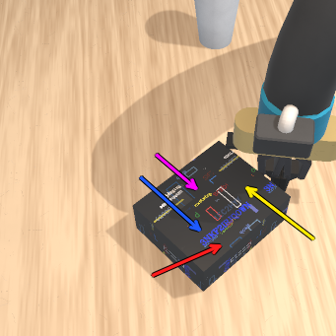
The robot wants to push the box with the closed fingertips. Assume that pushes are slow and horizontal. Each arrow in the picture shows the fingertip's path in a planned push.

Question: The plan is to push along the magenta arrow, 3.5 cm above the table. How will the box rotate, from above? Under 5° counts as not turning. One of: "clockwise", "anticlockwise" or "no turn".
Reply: no turn
